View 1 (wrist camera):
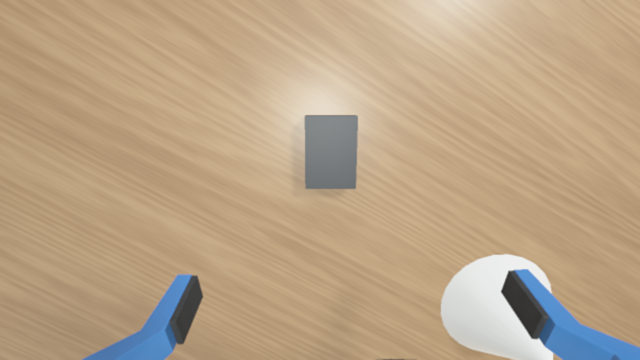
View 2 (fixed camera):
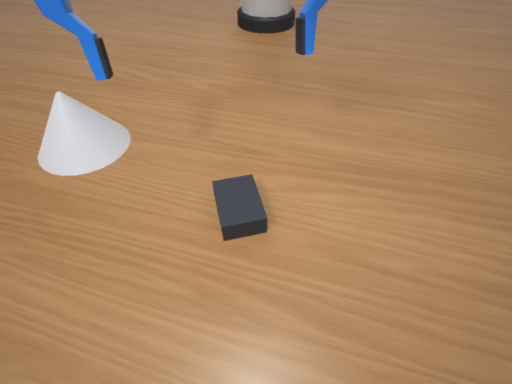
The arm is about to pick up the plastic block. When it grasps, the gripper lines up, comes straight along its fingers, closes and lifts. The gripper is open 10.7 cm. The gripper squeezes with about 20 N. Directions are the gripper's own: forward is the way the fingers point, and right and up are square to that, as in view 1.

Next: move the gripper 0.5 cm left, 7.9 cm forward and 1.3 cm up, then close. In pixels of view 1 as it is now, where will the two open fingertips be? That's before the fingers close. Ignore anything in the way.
[234, 159] and [424, 156]

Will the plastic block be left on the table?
Yes
